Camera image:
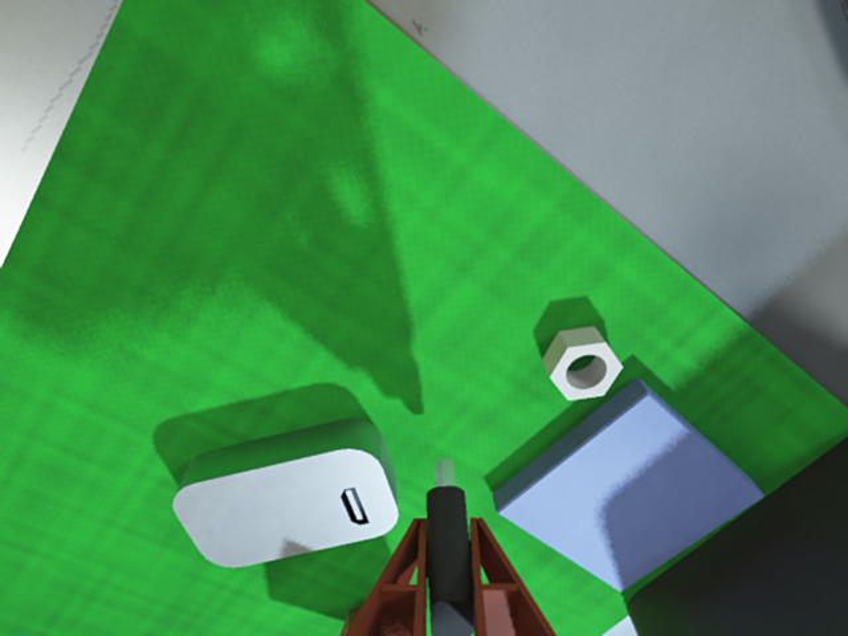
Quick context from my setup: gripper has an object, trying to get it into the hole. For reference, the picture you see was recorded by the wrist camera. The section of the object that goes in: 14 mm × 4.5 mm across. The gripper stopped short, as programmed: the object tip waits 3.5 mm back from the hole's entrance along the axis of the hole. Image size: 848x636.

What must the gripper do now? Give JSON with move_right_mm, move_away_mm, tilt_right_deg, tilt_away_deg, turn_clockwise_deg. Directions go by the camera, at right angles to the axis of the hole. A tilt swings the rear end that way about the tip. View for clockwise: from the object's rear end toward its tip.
{"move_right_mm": -23.8, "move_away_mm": 13.3, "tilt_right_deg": 2, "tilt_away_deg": -8, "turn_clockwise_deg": -11}
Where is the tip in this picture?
[444, 476]
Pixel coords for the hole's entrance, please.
[354, 507]
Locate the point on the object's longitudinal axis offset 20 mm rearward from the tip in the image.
[448, 548]
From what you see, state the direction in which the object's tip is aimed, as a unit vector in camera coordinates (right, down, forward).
[-0.03, -0.60, 0.80]
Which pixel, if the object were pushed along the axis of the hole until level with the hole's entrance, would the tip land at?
[442, 466]
